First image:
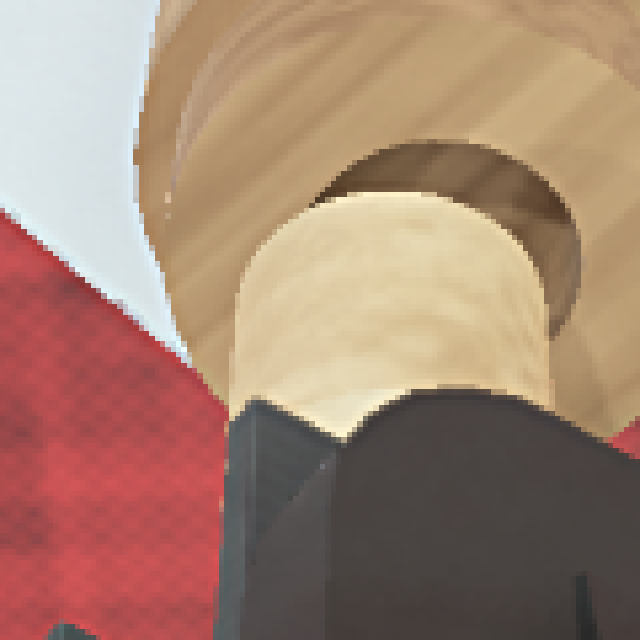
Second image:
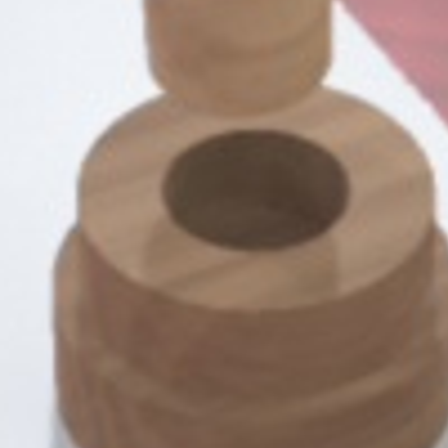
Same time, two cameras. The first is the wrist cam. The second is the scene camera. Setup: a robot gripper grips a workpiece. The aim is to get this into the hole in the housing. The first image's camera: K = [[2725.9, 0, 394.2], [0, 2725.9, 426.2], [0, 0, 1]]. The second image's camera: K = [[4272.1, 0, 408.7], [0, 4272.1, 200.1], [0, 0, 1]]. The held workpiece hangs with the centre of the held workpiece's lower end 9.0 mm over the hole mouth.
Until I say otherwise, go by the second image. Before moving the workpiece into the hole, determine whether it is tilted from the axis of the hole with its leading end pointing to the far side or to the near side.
Far side

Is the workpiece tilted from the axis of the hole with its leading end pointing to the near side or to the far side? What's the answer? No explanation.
Far side

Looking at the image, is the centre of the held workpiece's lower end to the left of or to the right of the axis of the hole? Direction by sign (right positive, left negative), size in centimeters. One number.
-0.1

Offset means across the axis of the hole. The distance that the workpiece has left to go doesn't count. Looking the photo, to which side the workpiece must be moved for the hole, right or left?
Right

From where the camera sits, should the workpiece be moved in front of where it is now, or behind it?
in front

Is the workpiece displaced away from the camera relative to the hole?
Yes
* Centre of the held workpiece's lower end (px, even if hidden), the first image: [391, 309]
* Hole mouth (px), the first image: [438, 268]
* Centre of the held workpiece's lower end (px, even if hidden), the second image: [240, 56]
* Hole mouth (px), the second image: [256, 189]
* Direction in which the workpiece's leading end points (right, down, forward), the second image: [0.00, 0.69, 0.73]
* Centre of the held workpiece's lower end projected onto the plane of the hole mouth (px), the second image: [240, 154]
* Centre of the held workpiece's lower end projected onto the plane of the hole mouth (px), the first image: [391, 205]

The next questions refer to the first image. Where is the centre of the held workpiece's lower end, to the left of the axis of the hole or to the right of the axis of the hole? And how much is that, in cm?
Left, 0.2 cm

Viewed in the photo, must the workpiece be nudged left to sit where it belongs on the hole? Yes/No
No
